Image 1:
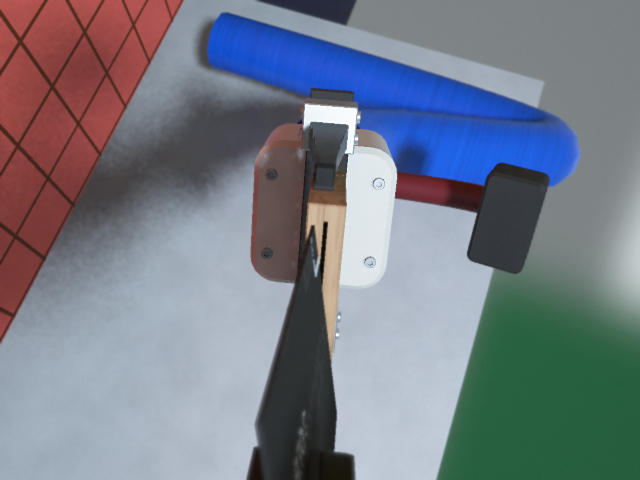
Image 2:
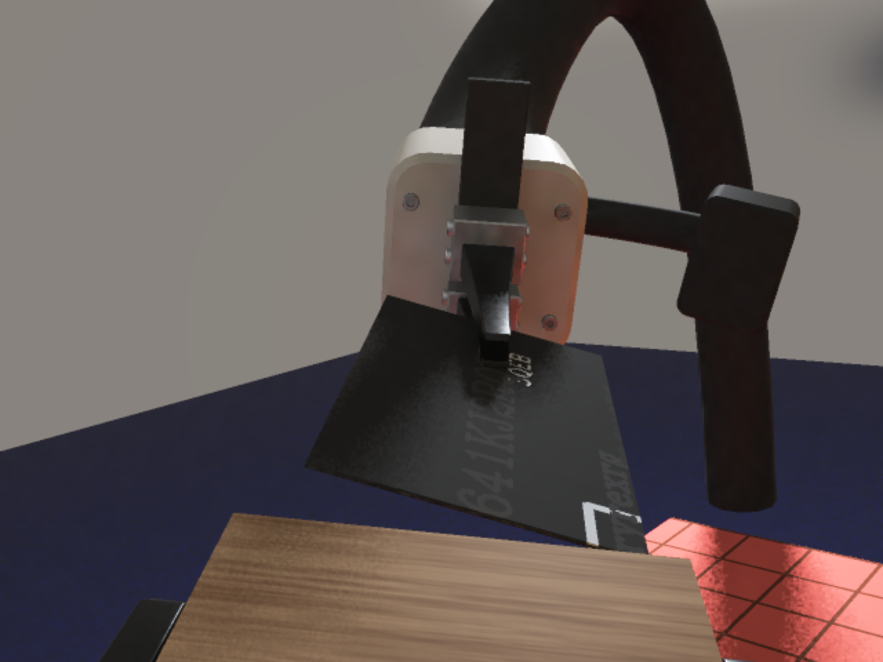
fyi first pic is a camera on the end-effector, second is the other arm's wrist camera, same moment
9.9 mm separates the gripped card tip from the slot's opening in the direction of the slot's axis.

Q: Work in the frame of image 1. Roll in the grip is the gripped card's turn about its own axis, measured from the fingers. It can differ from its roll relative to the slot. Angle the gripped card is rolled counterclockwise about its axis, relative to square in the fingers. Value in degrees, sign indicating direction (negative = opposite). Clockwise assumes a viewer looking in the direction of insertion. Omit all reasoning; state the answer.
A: 11
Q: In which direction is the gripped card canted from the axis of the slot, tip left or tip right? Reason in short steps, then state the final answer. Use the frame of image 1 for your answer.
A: Tip at (324, 323)
50 mm back along its center line: (309, 438)
If it were straight, that would be at (318, 442)
The difference has a component of 9.9 px left
At about 5.37 px/mm, that's 9.9 / 5.37 = 1.8 mm
Its back end leans asin(1.8 / 50) = 2° that way, so its tip points right
=> right
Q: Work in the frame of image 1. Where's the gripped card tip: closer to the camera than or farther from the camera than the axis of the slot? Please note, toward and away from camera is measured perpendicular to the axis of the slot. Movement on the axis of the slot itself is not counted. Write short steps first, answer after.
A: Image 1: tip at (324, 323), slot at (317, 314)
Image 2: tip at (477, 514), slot at (456, 564)
Let g be the gap along the axis, d the offset away from image 1's camera, and s the offset to the right in image 1
s ≈ 2.0 mm
In image 1 it looks 2.1 mm out along the axis: 0.43 g + 0.9 d - 0.01 s = 2.1
In image 2 it looks 7.5 mm out along the axis: 0.6 g + 0.02 d + 0.8 s = 7.5
Solving: g = 9.9 mm, d = -2.4 mm
=> closer
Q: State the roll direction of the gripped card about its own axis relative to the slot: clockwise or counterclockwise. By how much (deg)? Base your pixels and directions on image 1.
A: counterclockwise, 11 deg
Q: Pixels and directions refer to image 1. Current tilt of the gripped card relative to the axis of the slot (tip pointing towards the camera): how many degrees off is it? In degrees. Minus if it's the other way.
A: -1
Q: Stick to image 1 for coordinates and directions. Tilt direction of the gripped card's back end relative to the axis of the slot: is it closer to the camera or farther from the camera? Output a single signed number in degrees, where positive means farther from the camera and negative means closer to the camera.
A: -1
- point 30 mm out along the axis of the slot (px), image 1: (313, 370)
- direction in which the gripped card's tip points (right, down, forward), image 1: [0.06, -0.30, 0.95]
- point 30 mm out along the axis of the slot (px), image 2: (466, 457)
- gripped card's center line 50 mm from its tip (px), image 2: (488, 384)
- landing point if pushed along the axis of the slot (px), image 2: (475, 554)
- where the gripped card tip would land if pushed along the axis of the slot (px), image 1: (325, 307)
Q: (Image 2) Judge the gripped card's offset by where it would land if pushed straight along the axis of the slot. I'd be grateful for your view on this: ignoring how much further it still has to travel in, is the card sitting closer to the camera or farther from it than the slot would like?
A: closer
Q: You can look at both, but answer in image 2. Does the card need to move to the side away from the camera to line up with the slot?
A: Yes
